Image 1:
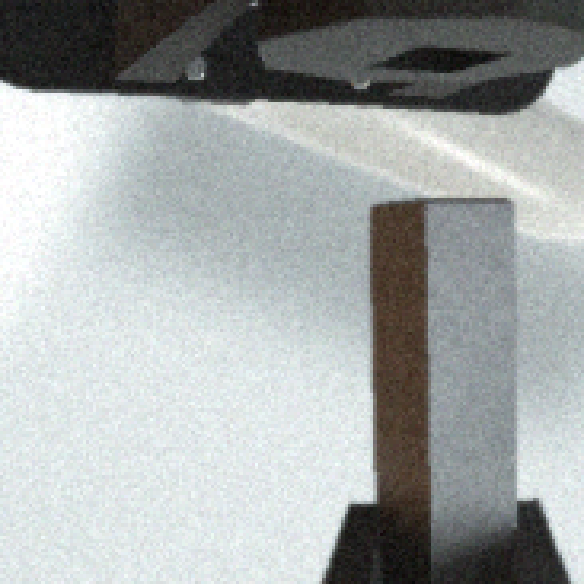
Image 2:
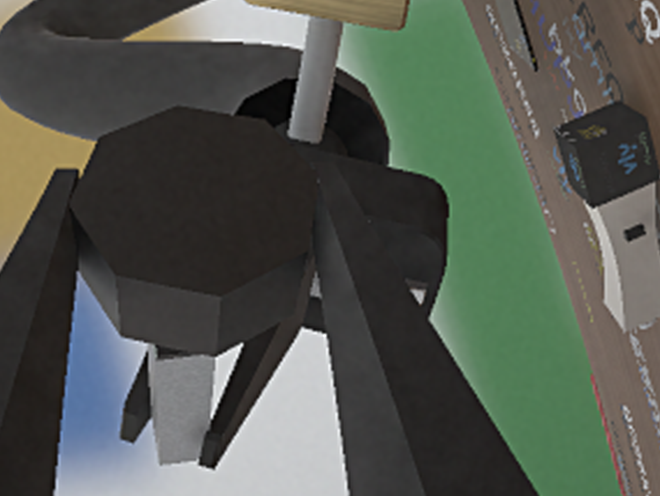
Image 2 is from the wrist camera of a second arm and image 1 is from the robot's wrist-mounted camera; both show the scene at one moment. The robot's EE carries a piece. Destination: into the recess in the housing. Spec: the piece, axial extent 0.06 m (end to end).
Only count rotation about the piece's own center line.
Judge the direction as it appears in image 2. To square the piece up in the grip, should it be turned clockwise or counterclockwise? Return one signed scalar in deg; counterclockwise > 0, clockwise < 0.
-28.8

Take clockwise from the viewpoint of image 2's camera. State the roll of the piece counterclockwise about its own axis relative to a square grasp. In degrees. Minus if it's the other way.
28.8

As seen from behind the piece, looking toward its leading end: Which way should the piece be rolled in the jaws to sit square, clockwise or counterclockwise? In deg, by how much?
28.8 degrees counterclockwise
